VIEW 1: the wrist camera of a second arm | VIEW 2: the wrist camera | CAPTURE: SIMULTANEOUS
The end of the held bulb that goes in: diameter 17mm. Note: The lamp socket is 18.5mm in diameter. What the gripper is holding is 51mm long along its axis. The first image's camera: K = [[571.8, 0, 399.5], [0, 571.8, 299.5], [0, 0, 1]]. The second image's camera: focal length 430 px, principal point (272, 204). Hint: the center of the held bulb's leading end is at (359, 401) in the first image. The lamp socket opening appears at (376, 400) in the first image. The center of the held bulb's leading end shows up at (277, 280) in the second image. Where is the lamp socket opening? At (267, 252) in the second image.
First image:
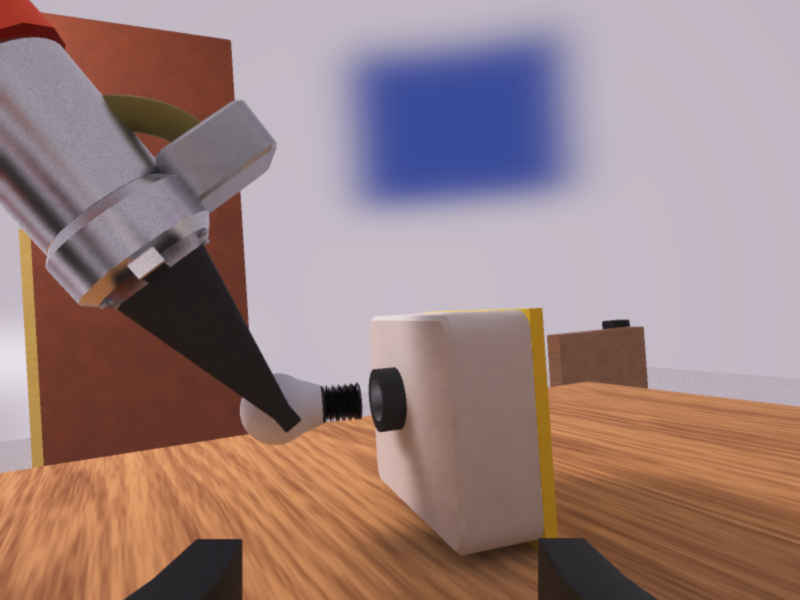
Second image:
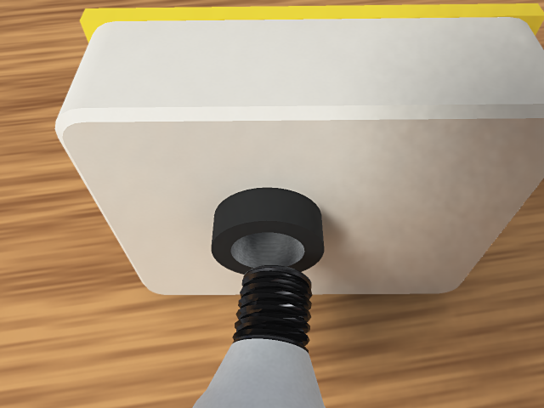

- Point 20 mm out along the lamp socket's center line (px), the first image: (333, 405)
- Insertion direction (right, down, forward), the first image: [0.95, -0.06, 0.31]
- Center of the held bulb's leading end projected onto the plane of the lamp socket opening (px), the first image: (378, 398)
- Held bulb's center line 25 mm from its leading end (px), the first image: (302, 406)
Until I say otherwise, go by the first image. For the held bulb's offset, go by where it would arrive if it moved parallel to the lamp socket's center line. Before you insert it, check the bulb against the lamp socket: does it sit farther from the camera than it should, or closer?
Closer
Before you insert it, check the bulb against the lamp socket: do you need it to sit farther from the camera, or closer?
Farther
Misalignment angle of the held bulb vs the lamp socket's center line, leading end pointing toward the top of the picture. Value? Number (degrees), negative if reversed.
-1
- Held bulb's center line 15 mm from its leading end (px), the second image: (270, 343)
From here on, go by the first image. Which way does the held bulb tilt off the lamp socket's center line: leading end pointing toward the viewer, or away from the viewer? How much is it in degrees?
6° toward
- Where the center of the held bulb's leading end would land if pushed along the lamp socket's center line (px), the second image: (277, 249)
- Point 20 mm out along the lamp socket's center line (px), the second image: (267, 330)
